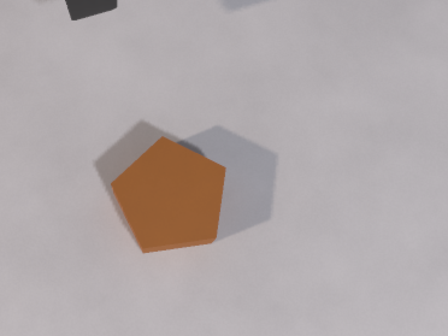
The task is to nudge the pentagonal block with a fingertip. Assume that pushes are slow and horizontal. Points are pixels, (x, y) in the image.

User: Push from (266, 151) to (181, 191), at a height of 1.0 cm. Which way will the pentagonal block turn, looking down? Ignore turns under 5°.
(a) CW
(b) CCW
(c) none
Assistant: c
